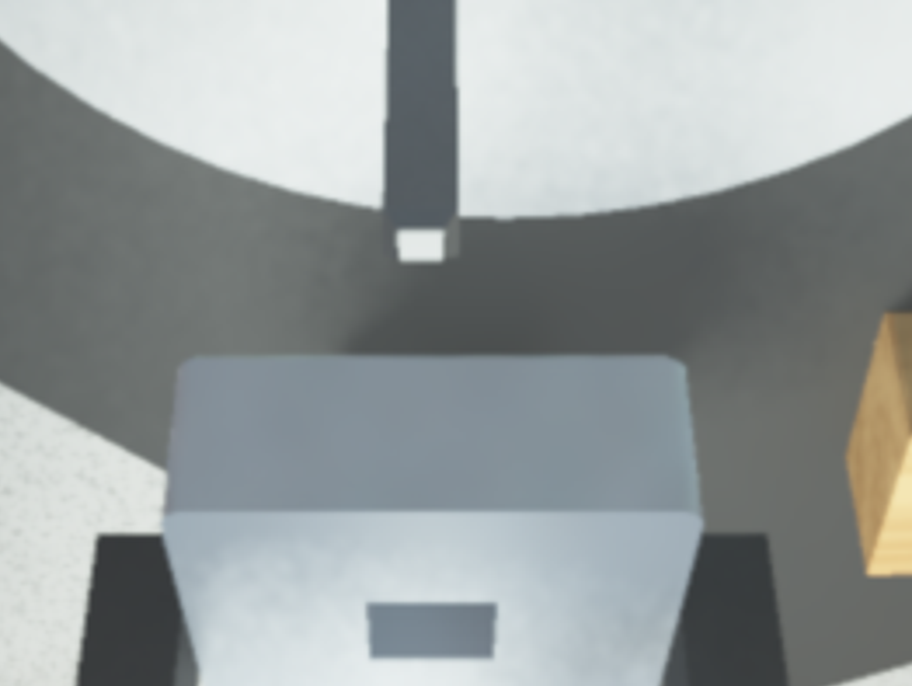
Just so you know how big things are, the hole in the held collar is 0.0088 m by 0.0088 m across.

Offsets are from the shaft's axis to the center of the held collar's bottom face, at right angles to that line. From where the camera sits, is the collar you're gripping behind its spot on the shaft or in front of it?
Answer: Behind

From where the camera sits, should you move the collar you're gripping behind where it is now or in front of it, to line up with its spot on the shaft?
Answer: In front

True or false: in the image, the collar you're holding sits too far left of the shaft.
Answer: False

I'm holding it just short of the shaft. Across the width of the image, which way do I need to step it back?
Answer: To the left.

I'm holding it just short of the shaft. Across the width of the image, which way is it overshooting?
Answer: To the right.
